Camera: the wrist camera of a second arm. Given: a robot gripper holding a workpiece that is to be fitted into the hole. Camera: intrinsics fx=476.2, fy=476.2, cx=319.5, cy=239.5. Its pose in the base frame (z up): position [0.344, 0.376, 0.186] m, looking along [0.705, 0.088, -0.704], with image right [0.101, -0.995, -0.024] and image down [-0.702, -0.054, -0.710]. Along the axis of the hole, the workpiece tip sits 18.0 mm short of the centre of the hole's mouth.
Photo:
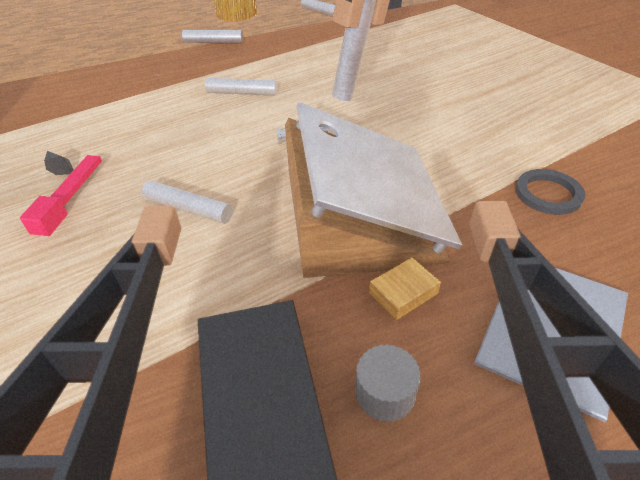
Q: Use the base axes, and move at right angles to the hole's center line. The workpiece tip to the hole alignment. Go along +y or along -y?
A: -y
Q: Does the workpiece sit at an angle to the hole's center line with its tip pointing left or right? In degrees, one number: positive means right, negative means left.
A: 16
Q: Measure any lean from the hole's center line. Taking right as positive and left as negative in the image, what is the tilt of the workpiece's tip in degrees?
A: 16°
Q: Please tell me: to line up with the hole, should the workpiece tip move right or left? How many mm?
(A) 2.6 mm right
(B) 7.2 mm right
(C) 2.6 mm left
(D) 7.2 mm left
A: A
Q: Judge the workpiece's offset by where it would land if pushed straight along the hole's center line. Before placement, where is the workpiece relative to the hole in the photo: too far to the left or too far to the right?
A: It's too far to the left.
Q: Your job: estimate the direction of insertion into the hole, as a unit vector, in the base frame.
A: [-0.11, 0.46, -0.88]
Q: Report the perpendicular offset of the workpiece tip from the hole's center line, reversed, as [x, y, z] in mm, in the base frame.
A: [-2.0, -2.1, -0.9]
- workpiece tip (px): (342, 96)
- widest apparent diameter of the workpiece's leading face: 22 px
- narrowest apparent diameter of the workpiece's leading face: 8 px
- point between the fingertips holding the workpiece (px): (358, 22)
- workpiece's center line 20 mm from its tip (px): (351, 56)
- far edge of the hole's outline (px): (331, 124)
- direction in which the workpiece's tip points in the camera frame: [-0.18, 0.77, 0.61]
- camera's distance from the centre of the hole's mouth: 25.8 cm
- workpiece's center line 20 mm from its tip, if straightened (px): (361, 61)
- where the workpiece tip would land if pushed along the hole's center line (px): (326, 125)
